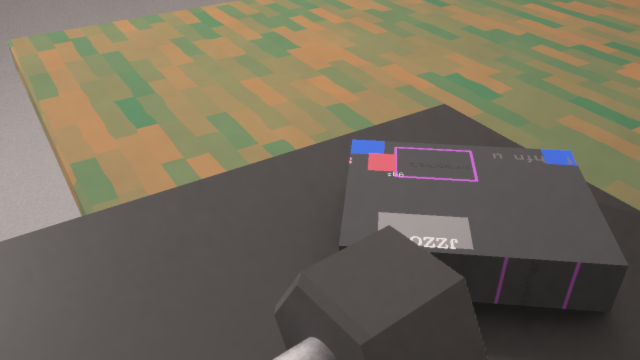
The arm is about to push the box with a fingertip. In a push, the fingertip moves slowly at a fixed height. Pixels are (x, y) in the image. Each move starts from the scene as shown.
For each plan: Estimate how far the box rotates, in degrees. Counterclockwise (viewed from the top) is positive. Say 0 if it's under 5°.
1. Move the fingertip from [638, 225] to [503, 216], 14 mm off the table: 0
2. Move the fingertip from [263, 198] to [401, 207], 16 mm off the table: 0
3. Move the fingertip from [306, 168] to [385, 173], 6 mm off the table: -19
